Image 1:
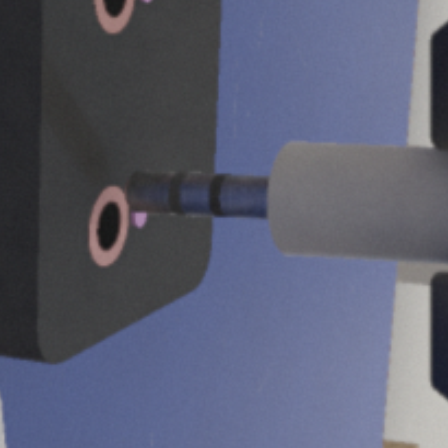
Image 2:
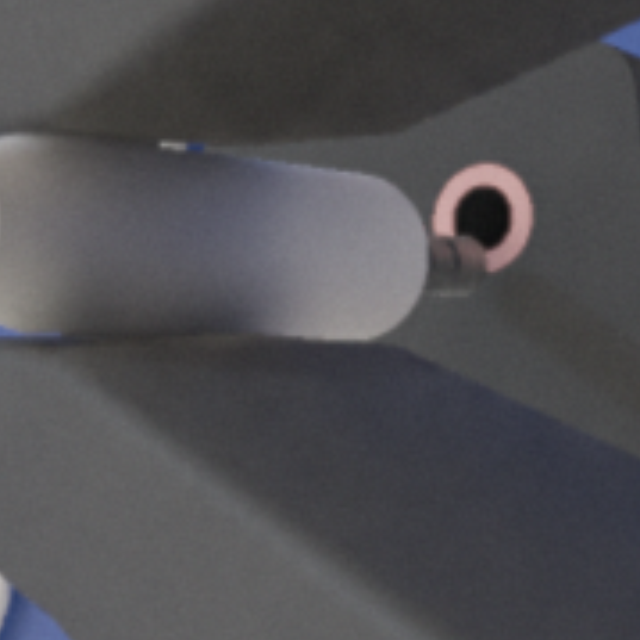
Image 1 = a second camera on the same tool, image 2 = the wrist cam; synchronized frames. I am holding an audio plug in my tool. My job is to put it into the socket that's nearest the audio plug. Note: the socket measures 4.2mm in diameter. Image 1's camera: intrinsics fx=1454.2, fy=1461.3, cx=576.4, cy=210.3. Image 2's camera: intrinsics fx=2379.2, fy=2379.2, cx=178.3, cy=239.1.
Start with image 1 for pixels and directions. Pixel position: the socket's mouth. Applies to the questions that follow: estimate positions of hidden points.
[108, 225]
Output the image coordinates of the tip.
[131, 191]
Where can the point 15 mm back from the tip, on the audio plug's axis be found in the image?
[302, 199]
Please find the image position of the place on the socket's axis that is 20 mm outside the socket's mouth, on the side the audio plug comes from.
[340, 257]
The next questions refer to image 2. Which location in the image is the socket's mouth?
[482, 218]
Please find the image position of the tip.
[465, 266]
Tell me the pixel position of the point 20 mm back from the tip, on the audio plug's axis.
[298, 252]
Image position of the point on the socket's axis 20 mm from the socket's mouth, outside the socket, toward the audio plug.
[302, 170]
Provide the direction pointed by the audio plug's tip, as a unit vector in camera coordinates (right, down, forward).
[0.54, 0.04, 0.84]
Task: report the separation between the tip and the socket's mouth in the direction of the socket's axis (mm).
2 mm
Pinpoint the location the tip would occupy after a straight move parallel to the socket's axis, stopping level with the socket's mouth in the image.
[478, 269]
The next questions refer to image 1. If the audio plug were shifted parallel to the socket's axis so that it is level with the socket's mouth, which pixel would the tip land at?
[113, 189]
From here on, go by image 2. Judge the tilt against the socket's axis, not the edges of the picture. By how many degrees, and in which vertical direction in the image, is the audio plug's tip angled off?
4° up
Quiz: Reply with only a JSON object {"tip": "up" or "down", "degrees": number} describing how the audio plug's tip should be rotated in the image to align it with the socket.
{"tip": "down", "degrees": 4}
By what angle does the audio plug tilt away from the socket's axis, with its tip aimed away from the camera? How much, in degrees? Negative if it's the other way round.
4
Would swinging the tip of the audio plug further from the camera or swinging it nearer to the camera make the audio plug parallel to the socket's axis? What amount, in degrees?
Nearer, 4°
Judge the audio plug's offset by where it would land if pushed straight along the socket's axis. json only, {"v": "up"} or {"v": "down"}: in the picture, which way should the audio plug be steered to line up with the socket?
{"v": "up"}
